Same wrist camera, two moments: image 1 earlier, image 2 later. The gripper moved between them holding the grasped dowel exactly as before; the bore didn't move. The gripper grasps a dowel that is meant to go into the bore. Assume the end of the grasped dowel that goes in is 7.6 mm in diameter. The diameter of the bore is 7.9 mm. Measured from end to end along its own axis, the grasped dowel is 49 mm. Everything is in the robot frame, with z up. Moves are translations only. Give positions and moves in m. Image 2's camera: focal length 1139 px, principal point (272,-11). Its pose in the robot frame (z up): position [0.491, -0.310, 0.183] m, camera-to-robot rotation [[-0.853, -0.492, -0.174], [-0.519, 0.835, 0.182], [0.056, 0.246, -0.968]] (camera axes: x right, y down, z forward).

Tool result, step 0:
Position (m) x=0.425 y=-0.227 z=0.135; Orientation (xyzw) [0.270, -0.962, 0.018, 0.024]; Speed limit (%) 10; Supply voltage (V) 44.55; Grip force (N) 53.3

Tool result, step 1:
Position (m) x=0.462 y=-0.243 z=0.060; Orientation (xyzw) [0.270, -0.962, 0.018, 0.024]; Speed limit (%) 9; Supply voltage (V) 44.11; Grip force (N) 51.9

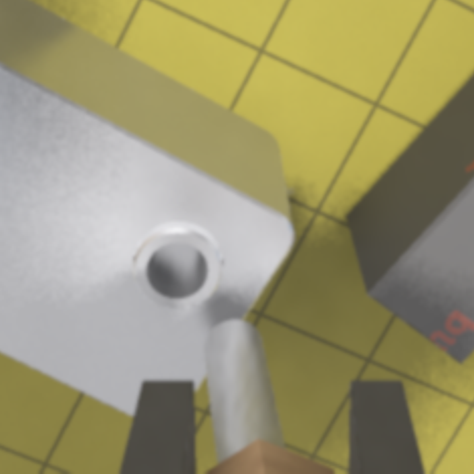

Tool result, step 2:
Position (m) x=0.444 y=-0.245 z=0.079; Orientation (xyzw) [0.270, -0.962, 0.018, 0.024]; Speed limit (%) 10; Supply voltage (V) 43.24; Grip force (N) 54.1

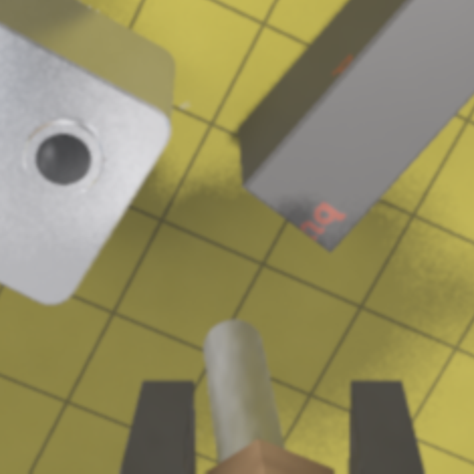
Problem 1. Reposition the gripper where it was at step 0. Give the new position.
x=0.425 y=-0.227 z=0.135
